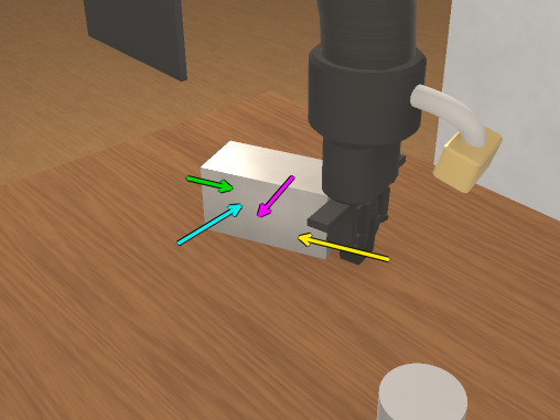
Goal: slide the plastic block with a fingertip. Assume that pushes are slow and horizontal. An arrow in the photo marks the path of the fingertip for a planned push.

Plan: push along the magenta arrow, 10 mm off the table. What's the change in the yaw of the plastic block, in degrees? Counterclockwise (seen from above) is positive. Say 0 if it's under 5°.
48
